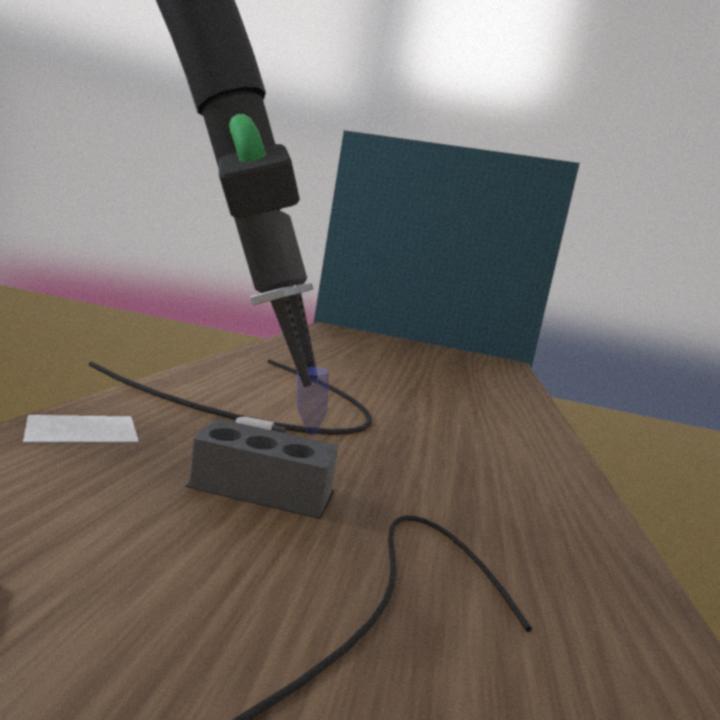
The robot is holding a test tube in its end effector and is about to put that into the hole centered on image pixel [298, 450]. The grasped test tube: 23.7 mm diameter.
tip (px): (312, 434)
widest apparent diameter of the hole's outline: 33 px
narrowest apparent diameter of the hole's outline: 14 px
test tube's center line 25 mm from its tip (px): (312, 403)
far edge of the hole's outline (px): (299, 444)
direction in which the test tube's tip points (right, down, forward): [-0.03, 0.96, 0.27]
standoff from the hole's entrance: 11.0 mm
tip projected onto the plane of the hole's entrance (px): (310, 447)
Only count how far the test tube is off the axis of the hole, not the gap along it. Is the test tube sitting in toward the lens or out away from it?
out
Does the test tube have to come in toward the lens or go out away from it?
in
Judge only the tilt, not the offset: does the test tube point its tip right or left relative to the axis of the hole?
right
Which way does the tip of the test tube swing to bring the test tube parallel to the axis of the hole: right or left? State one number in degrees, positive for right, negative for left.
-8
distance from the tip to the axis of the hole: 13.1 mm
